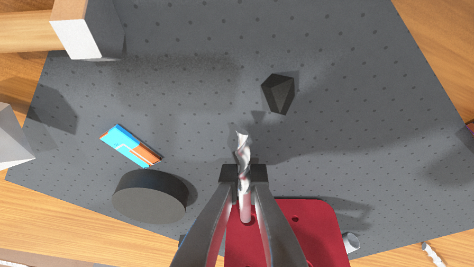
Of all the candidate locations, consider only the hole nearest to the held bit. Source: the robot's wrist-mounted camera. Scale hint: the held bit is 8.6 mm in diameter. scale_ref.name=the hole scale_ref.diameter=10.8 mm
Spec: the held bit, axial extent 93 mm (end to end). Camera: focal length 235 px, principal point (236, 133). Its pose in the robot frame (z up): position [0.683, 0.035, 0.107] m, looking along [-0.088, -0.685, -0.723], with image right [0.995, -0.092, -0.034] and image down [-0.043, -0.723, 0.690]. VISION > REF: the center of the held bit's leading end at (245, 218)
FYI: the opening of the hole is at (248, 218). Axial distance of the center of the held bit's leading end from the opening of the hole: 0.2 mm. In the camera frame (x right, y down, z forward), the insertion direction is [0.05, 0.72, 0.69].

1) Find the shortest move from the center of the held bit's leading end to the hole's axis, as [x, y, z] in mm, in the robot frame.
[1.8, -0.1, -0.1]

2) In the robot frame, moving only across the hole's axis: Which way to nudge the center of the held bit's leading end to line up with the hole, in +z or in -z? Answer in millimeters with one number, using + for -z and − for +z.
0.1

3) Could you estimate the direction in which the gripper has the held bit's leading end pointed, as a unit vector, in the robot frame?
[-0.04, -1.00, 0.00]

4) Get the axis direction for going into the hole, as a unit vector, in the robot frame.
[-0.04, -1.00, 0.00]

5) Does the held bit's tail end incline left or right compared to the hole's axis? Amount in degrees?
0 deg

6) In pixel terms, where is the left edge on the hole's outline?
(241, 218)

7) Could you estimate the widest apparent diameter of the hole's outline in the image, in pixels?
14 px

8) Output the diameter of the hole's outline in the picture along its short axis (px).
13 px

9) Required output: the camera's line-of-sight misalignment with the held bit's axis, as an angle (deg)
27 deg

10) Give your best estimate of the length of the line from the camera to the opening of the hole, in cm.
19.5 cm

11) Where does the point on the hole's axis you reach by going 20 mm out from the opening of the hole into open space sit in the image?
(247, 204)

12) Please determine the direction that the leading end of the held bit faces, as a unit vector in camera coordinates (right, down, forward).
[0.05, 0.72, 0.69]

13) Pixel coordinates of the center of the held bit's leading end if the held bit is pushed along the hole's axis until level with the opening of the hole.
(245, 218)

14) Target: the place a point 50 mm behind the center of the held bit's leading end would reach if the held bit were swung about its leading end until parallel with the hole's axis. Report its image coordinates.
(244, 180)

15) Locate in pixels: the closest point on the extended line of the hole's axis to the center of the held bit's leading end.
(248, 218)
